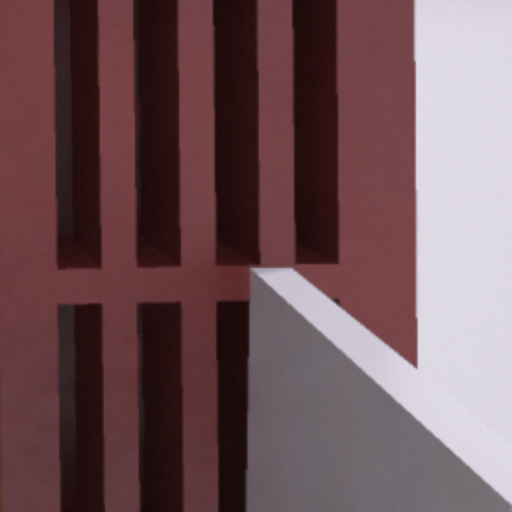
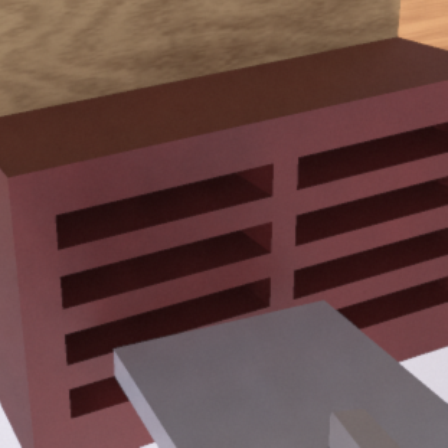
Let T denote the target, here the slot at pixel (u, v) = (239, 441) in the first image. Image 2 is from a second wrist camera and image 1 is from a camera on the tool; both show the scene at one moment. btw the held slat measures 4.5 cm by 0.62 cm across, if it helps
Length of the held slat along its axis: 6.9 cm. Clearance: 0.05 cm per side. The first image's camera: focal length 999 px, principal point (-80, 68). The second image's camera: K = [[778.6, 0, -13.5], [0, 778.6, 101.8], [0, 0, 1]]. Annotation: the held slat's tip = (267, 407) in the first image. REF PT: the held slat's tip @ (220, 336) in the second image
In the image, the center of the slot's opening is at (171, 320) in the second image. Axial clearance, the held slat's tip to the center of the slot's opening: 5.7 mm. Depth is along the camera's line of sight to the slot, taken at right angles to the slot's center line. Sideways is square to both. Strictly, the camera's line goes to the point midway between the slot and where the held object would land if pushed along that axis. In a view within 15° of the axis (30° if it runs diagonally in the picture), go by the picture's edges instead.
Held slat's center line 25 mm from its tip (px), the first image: (332, 490)
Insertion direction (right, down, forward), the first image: [-0.02, -0.02, 1.00]
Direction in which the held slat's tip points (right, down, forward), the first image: [0.00, -0.10, 1.00]
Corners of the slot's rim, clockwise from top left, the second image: (64, 334), (270, 276), (270, 306), (66, 365)
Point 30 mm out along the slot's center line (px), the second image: (264, 417)
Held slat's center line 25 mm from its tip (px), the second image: (295, 420)
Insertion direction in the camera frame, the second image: [-0.29, -0.29, 0.91]
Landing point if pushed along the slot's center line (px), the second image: (205, 321)
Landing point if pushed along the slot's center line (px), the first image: (254, 395)
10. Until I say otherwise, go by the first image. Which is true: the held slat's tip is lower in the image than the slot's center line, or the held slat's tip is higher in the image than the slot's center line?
Higher
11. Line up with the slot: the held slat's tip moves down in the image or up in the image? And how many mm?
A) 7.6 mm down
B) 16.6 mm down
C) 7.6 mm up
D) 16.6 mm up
A
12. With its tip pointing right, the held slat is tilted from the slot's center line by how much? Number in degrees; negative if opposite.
1
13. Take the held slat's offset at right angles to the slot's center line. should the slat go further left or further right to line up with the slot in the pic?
further left
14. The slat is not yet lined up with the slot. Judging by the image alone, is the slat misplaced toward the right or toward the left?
Toward the right
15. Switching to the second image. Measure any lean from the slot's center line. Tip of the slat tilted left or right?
Right
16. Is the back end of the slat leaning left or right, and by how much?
Left, 3°
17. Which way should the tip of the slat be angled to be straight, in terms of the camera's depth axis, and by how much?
Toward the camera, 4°
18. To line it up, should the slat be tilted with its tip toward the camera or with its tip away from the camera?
Tilt it 4° with its tip toward the camera.
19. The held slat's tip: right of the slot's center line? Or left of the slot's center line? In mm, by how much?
Right, 4.7 mm
